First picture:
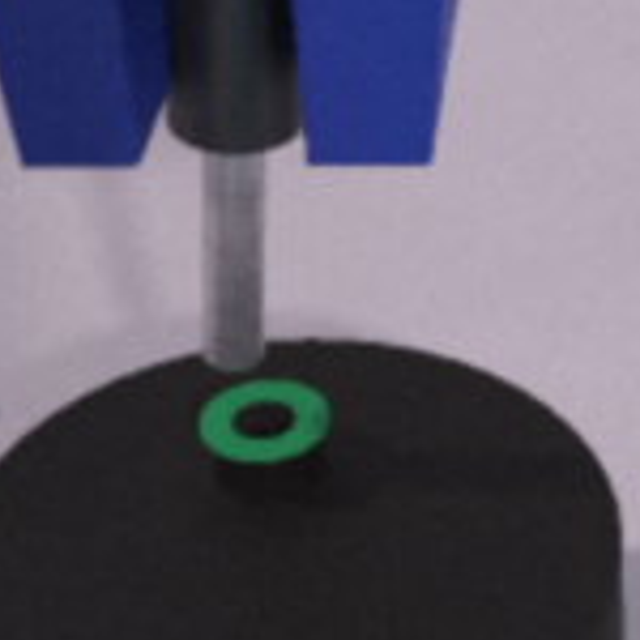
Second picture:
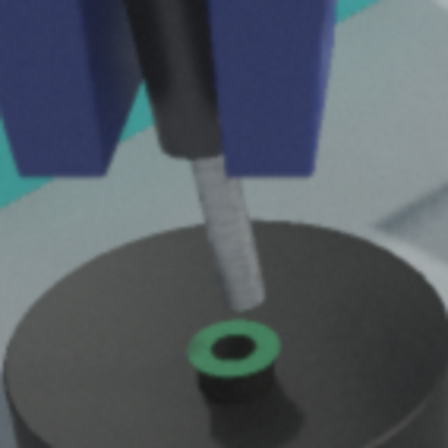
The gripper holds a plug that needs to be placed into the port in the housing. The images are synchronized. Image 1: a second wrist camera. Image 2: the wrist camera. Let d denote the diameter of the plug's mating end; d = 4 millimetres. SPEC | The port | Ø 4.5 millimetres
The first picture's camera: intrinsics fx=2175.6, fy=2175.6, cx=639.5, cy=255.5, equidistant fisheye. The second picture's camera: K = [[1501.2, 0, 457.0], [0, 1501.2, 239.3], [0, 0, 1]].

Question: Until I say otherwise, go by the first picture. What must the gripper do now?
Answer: Tilt the plug's upper end 6 degrees to the left, pivoting on its leading end. Shift the plug 0.15 cm to the right. Then guide it straight in.
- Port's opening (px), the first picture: (264, 420)
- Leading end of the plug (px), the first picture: (233, 358)
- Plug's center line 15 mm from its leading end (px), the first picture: (234, 161)
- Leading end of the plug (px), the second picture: (245, 303)
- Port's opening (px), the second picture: (233, 348)
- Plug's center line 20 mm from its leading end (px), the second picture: (202, 115)
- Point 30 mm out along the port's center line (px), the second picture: (204, 65)
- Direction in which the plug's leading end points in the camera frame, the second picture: [0.11, 0.83, 0.54]
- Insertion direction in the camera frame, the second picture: [0.00, 0.84, 0.55]
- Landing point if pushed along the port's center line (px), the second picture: (249, 346)
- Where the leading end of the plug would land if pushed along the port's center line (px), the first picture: (241, 421)
